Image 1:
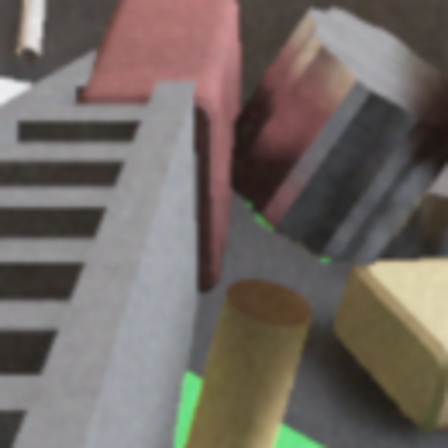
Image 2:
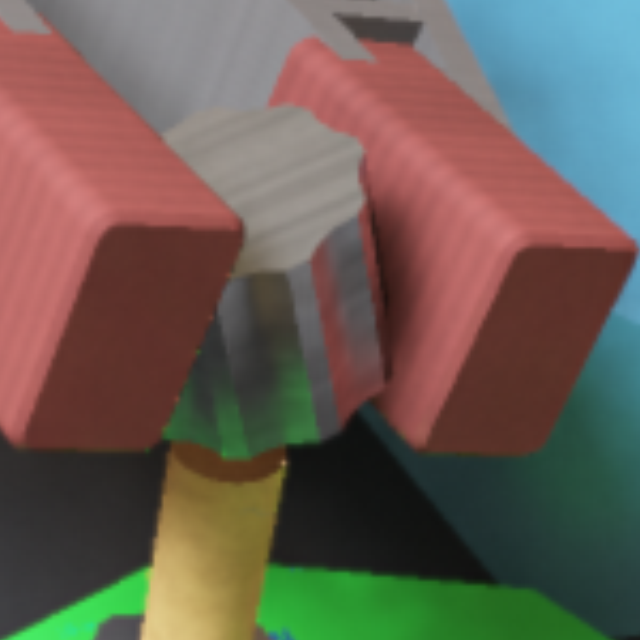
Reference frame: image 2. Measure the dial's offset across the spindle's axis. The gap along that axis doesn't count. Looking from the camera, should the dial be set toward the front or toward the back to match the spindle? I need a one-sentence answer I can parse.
It should be set toward the back.
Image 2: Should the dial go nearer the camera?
No
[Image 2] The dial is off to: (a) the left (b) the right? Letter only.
b
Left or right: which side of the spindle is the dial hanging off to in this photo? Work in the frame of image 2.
right
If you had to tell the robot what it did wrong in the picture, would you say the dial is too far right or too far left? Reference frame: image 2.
I'd say it's too far right.
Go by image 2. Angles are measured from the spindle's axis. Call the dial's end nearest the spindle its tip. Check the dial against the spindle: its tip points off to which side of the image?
Right
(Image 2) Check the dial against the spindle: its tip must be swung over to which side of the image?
Left
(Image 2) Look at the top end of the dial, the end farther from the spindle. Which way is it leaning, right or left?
Left
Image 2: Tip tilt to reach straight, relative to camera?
11° toward the camera.
